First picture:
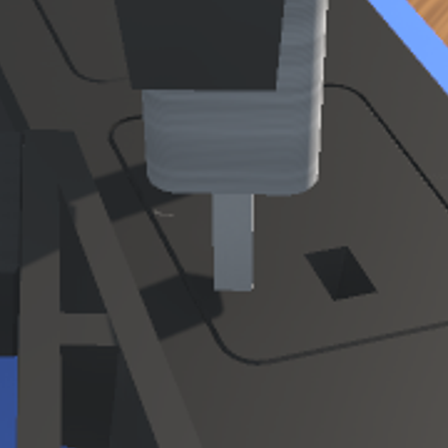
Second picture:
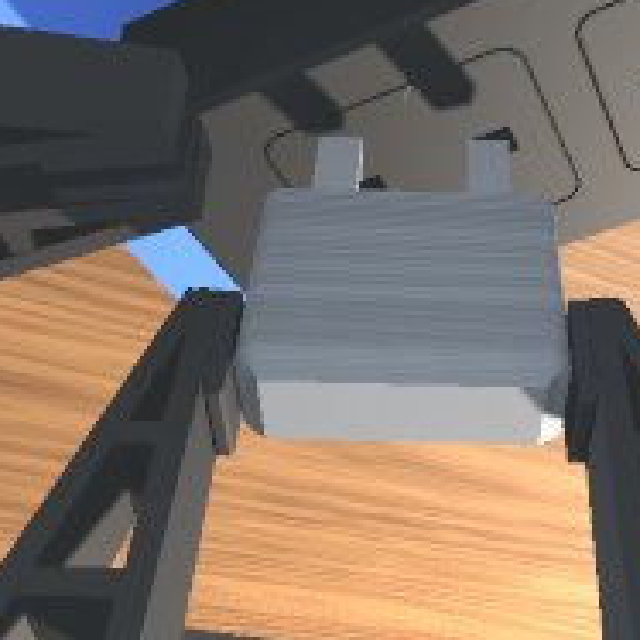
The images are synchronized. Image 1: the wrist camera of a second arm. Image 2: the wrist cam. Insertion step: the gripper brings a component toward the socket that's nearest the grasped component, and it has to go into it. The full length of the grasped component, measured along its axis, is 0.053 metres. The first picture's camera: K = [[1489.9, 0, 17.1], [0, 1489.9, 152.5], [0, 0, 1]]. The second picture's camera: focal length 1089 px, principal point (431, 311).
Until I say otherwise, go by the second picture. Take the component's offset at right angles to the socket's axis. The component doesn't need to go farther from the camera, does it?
Yes, it does.
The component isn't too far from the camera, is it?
No, it isn't.
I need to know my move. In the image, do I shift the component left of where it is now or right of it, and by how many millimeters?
Right of it, 1.6 mm
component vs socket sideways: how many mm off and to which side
1.6 mm, left
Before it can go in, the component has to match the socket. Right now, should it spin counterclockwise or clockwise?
counterclockwise
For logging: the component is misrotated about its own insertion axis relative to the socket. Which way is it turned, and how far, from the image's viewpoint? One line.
clockwise 24 degrees
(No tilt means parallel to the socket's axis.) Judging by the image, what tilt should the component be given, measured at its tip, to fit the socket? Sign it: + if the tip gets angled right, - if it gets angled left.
-6°
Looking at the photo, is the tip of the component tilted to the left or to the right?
To the right.
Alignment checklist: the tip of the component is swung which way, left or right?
right
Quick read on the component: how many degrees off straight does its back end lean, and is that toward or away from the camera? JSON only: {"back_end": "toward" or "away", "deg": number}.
{"back_end": "toward", "deg": 7}
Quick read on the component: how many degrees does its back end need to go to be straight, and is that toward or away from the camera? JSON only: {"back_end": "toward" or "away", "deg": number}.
{"back_end": "away", "deg": 7}
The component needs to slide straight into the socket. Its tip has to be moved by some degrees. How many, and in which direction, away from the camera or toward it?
7 degrees, toward the camera.
